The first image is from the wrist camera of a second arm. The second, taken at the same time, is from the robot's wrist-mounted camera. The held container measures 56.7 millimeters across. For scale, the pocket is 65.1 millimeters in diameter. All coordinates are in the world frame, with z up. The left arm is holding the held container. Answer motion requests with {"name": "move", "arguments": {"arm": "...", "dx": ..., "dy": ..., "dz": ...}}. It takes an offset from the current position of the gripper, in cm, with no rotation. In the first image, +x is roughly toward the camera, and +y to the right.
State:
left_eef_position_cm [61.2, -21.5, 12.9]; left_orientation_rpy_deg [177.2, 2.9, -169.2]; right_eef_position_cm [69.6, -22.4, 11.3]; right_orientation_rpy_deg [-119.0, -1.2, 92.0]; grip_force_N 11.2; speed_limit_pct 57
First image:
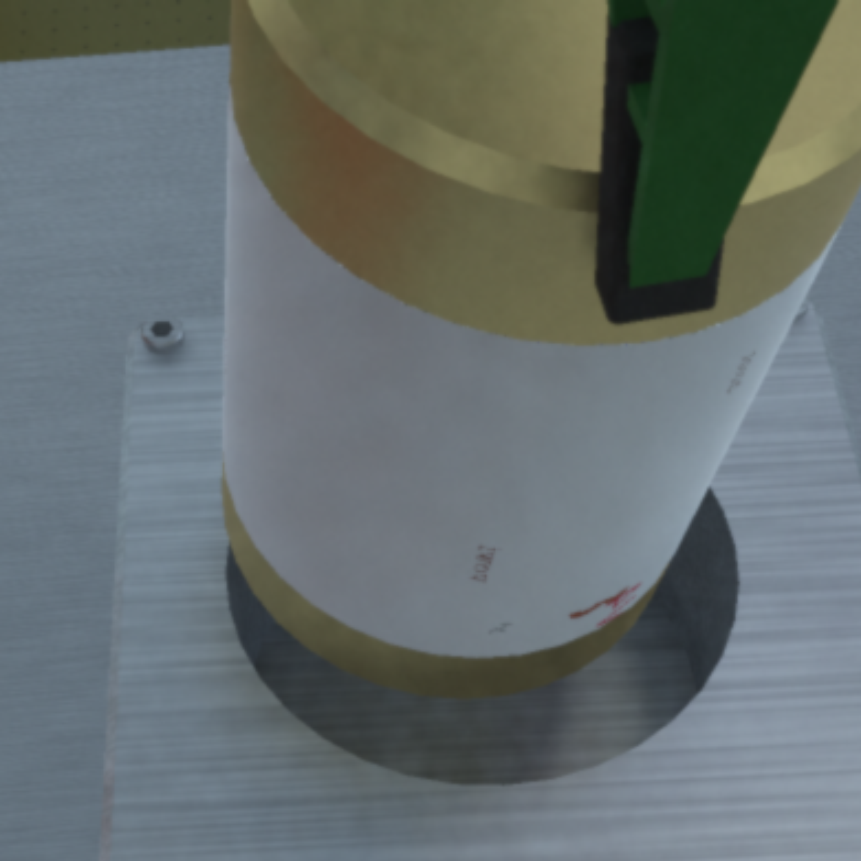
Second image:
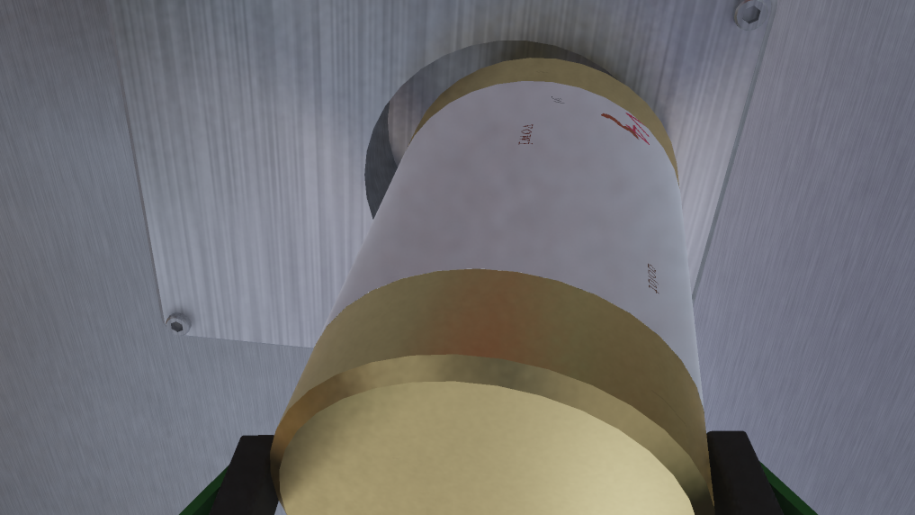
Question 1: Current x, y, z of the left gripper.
[61.2, -21.5, 12.9]
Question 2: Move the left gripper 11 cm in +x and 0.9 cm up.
{"name": "move", "arguments": {"arm": "left", "dx": 11.0, "dy": 0.0, "dz": 0.9}}
